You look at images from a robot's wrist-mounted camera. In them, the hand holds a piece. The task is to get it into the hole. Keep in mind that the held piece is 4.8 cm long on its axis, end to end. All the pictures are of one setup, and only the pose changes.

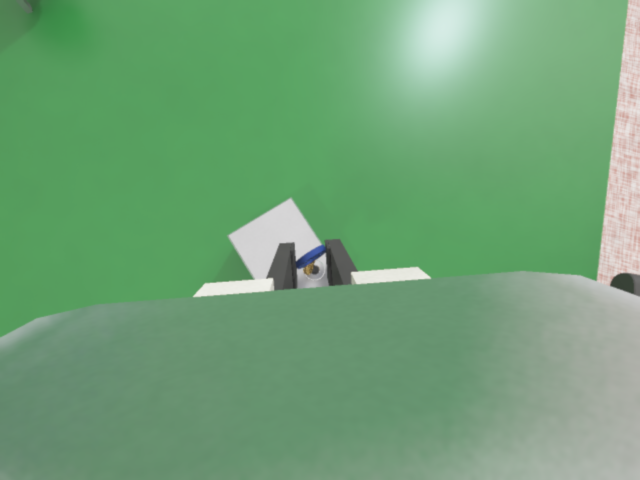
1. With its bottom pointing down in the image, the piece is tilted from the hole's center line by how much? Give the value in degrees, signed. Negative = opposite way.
0
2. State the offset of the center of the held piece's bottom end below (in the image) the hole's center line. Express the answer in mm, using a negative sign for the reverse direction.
0
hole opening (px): (314, 269)
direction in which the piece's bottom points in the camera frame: [-0.07, 0.23, 0.97]
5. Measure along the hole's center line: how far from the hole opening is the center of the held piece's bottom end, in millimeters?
Unclear when looking along the axis: roughly 0 to 8 mm. A look from the side would settle it.

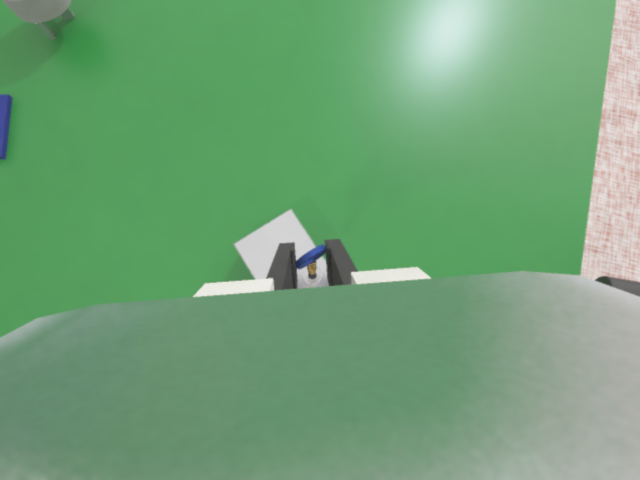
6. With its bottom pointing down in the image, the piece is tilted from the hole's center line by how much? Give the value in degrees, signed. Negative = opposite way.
0
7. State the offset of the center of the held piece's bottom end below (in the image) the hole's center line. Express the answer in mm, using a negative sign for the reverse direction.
0
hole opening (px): (312, 275)
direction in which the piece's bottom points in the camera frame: [-0.01, 0.22, 0.98]
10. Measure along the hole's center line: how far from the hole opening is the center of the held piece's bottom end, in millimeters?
Unclear when looking along the axis: roughly 6 to 30 mm. A look from the side would settle it.

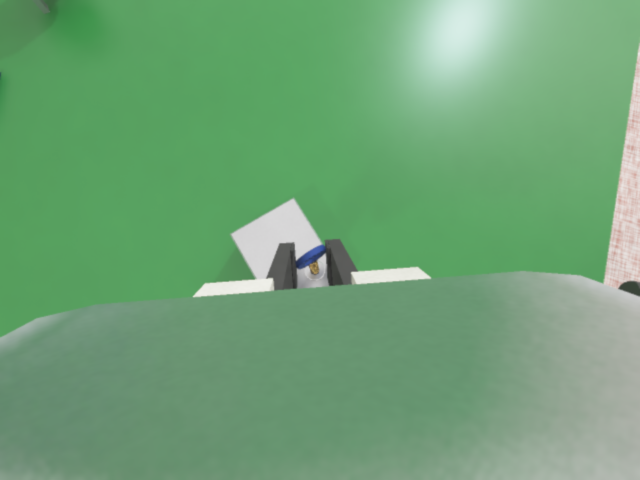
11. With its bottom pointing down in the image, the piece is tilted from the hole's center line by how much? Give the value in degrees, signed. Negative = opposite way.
-1
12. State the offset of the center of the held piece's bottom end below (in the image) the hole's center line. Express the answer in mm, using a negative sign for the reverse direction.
0
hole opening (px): (314, 270)
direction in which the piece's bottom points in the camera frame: [0.03, 0.21, 0.98]
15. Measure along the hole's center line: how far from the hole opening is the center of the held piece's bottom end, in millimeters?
Unclear when looking along the axis: roughly 0 to 10 mm. A look from the side would settle it.

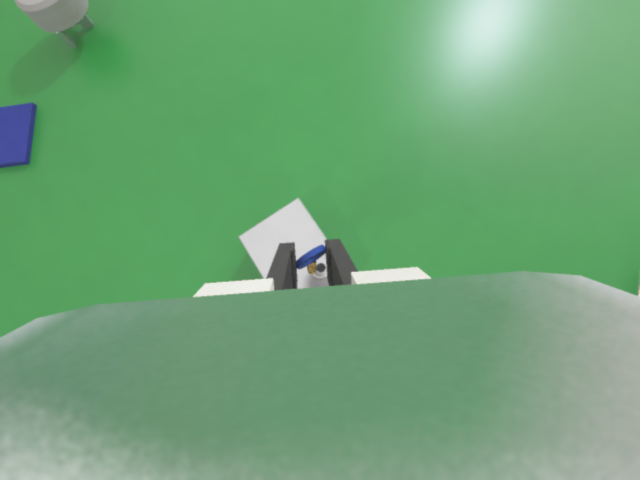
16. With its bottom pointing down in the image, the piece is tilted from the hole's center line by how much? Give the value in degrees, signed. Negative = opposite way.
-2
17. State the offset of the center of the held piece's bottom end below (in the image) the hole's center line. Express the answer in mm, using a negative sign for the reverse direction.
2
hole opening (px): (320, 267)
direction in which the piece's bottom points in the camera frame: [-0.01, 0.22, 0.98]
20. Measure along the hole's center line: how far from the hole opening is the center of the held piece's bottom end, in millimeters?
Unclear when looking along the axis: roughly 0 to 10 mm. A look from the side would settle it.

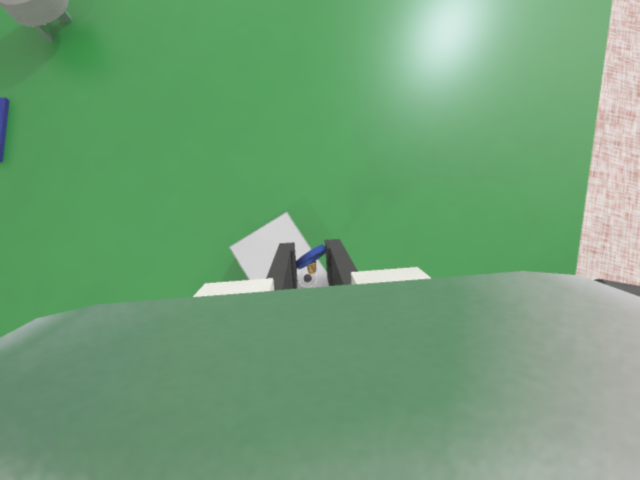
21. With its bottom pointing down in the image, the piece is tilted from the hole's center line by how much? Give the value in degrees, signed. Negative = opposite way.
0
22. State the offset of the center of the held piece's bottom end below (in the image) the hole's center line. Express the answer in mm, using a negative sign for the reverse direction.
-2
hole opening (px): (307, 278)
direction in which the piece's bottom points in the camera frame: [-0.01, 0.22, 0.98]
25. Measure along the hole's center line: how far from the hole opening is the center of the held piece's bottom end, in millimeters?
Unclear when looking along the axis: roughly 7 to 31 mm. A look from the side would settle it.

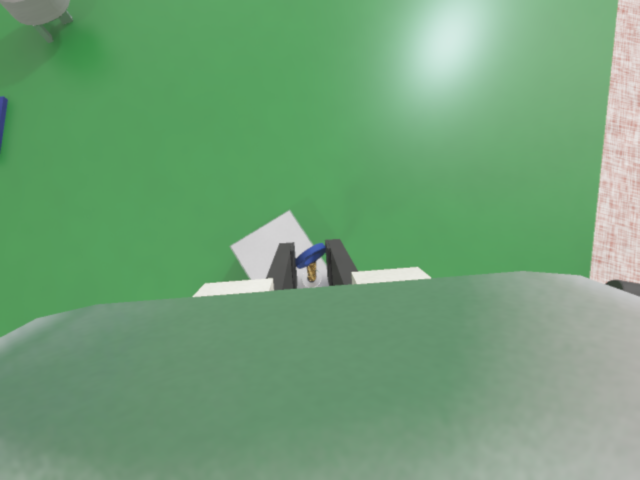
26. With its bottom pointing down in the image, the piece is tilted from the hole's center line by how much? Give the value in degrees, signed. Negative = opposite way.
4
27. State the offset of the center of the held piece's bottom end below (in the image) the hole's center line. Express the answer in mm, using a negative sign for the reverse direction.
1
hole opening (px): (311, 278)
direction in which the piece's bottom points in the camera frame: [0.00, 0.32, 0.95]
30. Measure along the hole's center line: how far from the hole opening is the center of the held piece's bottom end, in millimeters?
Unclear when looking along the axis: roughly 0 to 21 mm. A look from the side would settle it.

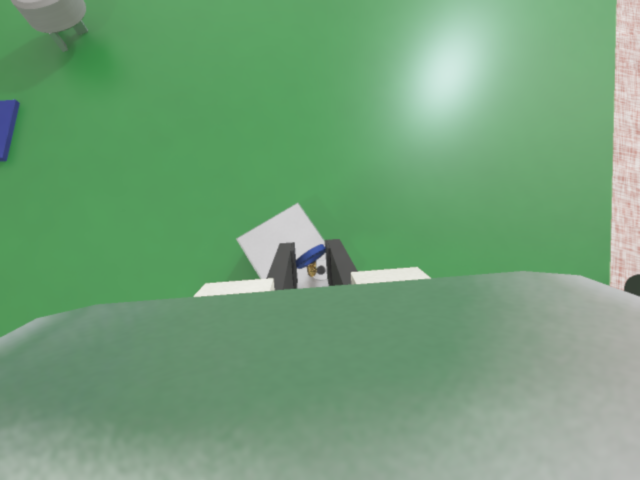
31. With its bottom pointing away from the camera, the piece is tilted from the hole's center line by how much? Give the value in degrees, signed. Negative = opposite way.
5
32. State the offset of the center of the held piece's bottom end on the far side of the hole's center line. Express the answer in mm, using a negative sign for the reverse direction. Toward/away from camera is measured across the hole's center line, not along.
-2
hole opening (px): (320, 269)
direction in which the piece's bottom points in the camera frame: [-0.01, 0.26, 0.97]
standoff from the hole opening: 3 mm

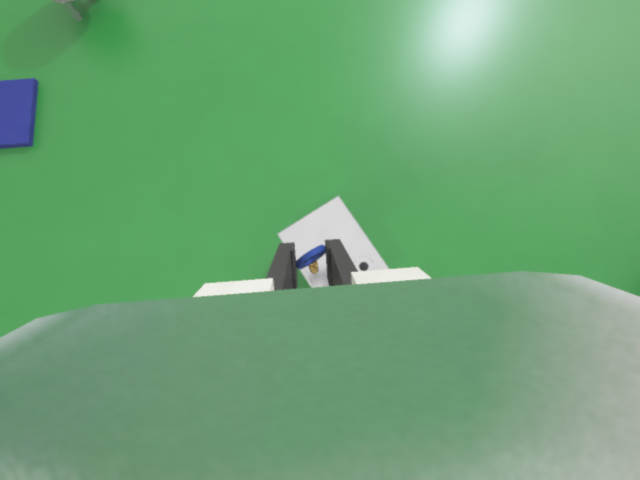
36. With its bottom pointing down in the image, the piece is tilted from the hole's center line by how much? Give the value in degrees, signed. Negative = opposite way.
0
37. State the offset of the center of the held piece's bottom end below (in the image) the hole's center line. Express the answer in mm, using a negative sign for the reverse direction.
2
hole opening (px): (363, 266)
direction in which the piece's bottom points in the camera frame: [0.02, 0.21, 0.98]
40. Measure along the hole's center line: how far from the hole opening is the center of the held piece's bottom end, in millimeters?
Unclear when looking along the axis: roughly 0 to 12 mm. A look from the side would settle it.
